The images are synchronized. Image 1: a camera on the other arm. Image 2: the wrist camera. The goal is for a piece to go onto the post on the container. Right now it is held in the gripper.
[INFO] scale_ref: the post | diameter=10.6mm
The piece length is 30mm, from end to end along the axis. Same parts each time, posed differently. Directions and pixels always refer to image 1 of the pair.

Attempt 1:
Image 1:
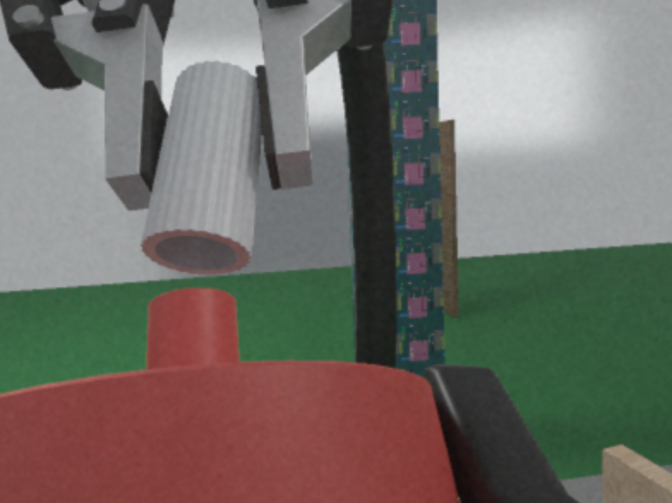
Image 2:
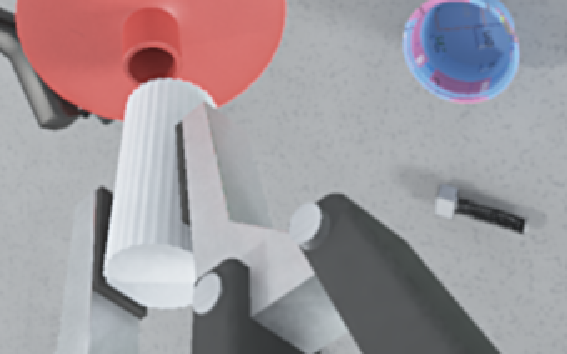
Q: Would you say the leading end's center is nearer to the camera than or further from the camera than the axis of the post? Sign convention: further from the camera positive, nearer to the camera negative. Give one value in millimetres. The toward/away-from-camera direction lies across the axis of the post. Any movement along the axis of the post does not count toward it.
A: 3.9

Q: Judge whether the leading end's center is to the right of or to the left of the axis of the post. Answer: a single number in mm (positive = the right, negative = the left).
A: 0.6

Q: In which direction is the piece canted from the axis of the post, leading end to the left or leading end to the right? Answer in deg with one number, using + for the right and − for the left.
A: -9

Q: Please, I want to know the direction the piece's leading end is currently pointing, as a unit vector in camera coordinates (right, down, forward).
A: [-0.03, 0.86, -0.50]

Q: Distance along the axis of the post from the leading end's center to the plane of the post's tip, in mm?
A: 8.7 mm

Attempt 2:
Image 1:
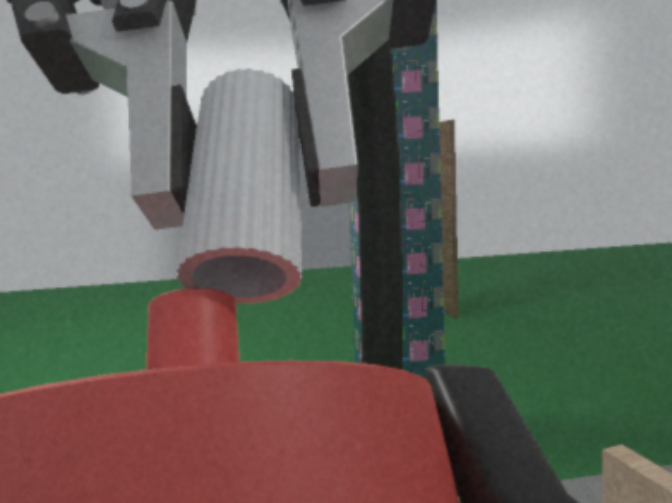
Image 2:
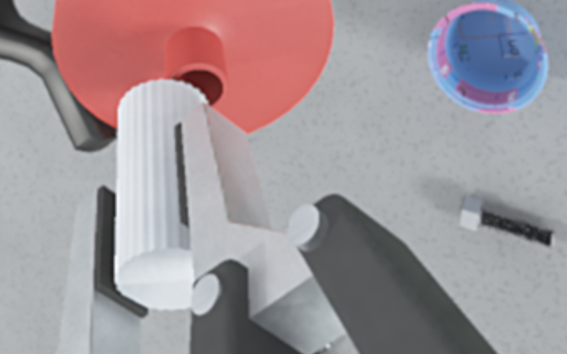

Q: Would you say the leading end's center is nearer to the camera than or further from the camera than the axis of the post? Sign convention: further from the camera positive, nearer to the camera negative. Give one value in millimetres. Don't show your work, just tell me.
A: -3.3

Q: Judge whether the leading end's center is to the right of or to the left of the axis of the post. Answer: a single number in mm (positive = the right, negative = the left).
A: 5.8

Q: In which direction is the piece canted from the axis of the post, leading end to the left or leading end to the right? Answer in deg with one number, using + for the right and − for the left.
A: -7

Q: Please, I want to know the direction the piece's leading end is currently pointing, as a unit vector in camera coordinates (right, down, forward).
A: [0.02, 0.82, -0.58]

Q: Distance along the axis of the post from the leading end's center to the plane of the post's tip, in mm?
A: 1.6 mm

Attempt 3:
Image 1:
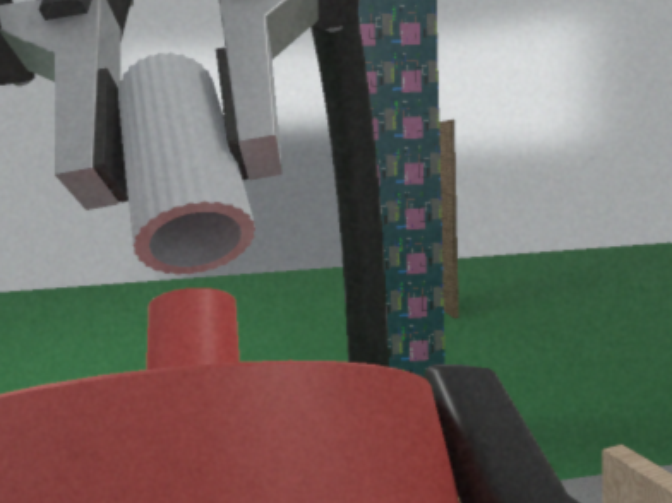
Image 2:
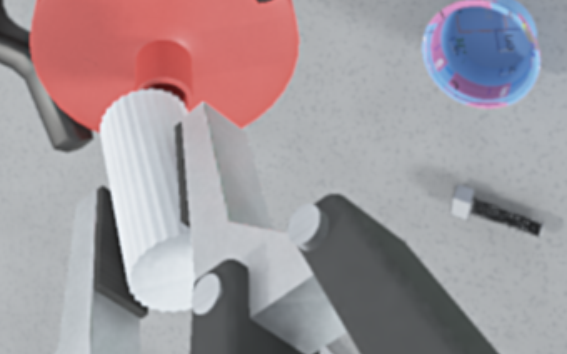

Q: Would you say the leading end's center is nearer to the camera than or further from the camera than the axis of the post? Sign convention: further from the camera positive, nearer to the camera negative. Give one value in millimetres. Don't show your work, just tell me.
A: -3.4

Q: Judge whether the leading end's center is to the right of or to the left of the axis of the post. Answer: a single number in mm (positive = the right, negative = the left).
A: 0.6

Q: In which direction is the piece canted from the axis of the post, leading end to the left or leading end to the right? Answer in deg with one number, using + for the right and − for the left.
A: 8

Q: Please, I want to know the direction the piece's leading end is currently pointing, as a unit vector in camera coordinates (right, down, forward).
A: [0.28, 0.75, -0.59]

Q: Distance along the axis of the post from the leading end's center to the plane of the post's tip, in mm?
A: 7.0 mm

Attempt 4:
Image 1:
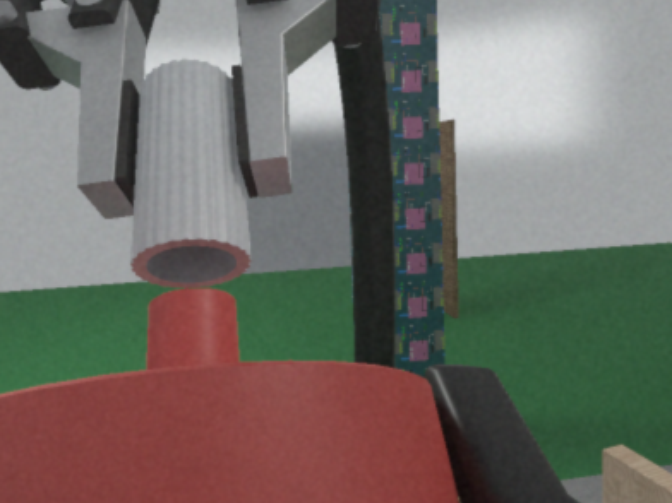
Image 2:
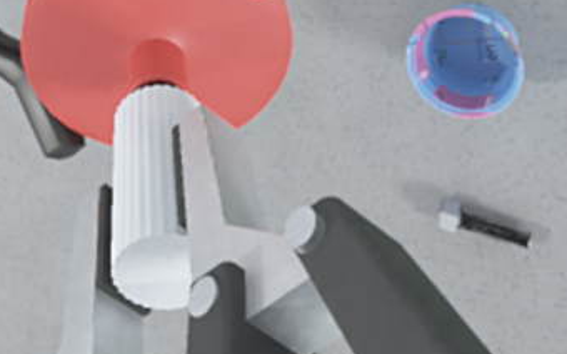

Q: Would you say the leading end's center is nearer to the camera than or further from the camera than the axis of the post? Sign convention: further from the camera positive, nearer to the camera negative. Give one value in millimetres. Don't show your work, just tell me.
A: 0.0

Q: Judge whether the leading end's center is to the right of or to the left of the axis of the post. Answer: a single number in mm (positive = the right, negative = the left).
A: 0.0

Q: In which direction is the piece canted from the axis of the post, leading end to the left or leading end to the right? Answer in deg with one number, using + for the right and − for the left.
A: 0

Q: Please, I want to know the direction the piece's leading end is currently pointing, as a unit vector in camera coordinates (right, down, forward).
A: [0.12, 0.85, -0.51]

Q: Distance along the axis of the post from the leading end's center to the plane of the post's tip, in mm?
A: 5.1 mm

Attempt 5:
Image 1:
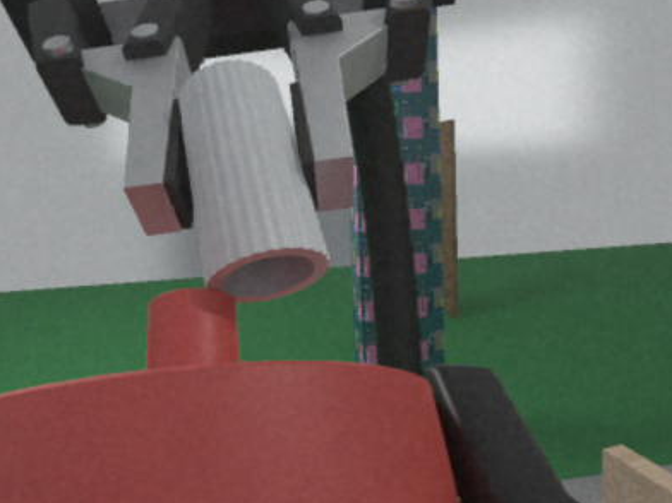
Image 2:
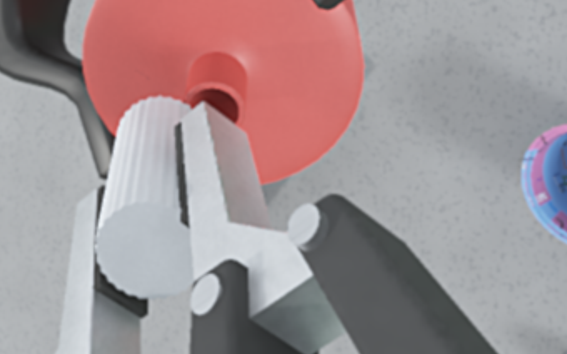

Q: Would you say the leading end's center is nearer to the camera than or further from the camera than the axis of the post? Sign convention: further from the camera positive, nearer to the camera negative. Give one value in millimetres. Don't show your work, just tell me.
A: -4.1

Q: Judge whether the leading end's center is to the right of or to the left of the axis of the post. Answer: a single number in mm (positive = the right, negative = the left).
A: 9.5

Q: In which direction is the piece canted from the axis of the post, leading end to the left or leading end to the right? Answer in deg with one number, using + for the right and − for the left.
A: 6

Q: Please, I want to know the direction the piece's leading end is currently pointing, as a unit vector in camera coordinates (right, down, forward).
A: [0.23, 0.83, -0.50]

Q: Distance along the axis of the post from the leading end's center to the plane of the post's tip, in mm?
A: 1.0 mm

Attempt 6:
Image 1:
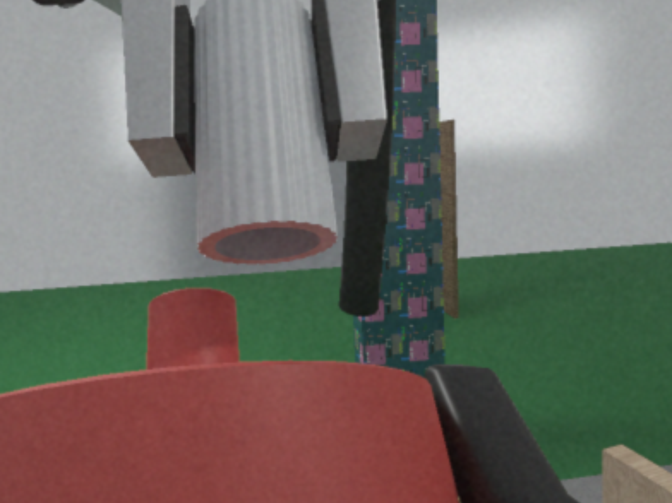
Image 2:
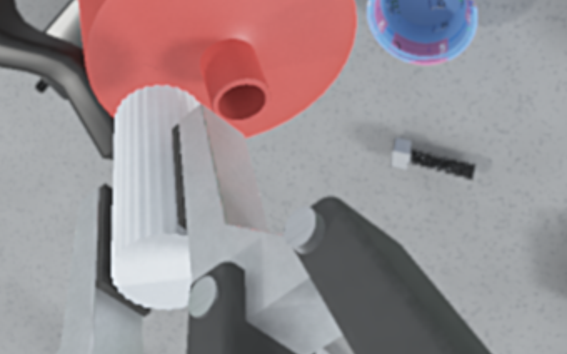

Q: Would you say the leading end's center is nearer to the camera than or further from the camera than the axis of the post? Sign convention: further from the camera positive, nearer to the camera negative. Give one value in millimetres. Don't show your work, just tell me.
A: -11.7

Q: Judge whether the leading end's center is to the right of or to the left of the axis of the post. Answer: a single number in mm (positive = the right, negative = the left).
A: 9.0

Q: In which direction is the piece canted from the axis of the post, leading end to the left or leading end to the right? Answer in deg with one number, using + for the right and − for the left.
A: -1

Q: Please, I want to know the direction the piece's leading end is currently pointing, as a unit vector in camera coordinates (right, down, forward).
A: [0.09, 0.92, -0.38]

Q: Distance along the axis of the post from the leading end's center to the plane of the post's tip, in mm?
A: 1.6 mm
